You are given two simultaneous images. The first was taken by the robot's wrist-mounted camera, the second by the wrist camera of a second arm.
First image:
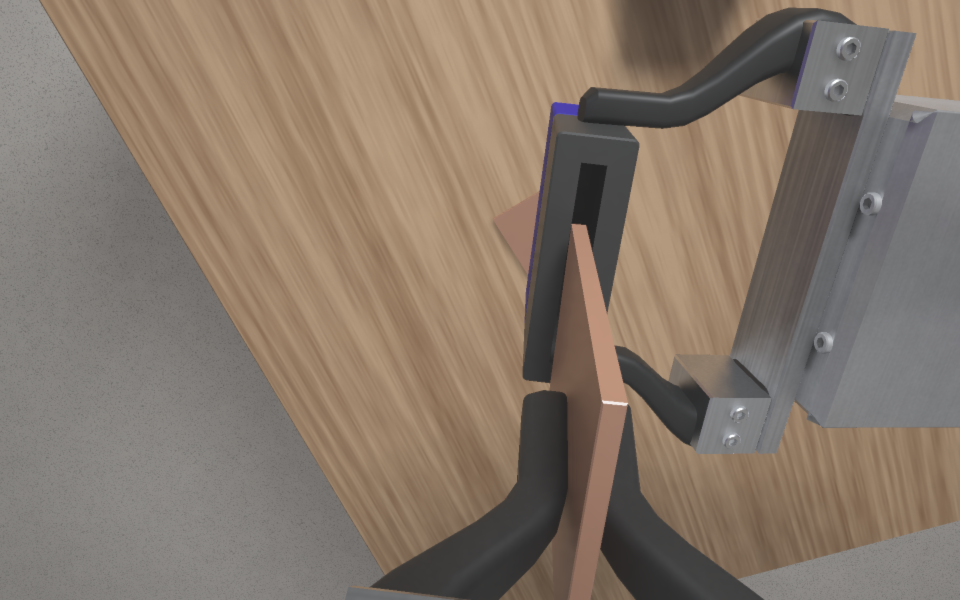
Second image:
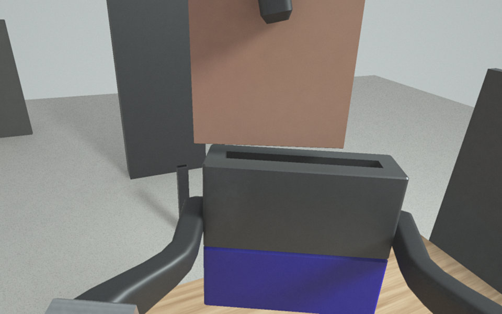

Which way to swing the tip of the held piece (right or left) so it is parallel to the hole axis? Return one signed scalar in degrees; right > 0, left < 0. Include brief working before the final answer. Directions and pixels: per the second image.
Tip at [268, 144]
30 mm back along its center line: [274, 32]
If it were straight, that would be at [276, 32]
The difference has a component of 2.1 px left
At about 4.02 px/mm, that's 2.1 / 4.02 = 0.5 mm
Its rear end leans asin(0.5 / 30) = 1° that way, so its tip points right
=> -1

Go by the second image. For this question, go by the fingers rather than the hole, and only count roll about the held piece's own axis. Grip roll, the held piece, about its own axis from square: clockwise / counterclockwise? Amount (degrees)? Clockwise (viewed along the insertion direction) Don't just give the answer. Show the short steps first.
Across its tip, its midline runs from [195, 141] to [342, 147]
Square in the fingers, that would run from [195, 141] to [342, 147]
So it's rolled about 0°
=> 0 deg

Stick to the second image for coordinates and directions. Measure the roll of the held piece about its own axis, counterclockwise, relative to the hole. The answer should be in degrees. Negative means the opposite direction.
2

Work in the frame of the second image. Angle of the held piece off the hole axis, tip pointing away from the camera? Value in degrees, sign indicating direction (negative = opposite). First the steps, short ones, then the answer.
If it were straight, the held piece would be seen about 69° from end-on
It's seen about 68° from end-on
Its rear end leans 69 - 68 = 1° closer to the camera, so its tip points farther from the camera
=> 1

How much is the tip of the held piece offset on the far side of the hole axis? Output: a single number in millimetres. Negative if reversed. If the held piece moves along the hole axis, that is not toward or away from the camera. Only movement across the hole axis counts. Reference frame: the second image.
0.2
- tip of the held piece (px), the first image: [565, 320]
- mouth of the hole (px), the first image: [576, 270]
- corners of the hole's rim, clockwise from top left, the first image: [581, 162], [607, 165], [572, 365], [549, 362]
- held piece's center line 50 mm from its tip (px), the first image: [580, 476]
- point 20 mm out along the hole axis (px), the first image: [582, 309]
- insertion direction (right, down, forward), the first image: [0.08, -0.39, 0.92]
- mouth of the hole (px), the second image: [302, 159]
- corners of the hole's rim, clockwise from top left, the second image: [226, 151], [378, 160], [383, 168], [224, 158]
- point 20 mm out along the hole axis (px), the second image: [310, 89]
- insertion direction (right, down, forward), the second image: [-0.05, 0.92, 0.40]
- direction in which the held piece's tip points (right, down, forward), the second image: [-0.03, 0.91, 0.40]
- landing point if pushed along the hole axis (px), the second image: [267, 155]
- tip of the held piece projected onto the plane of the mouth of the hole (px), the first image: [564, 313]

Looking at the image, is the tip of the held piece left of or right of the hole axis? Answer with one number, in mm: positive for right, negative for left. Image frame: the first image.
-3.5
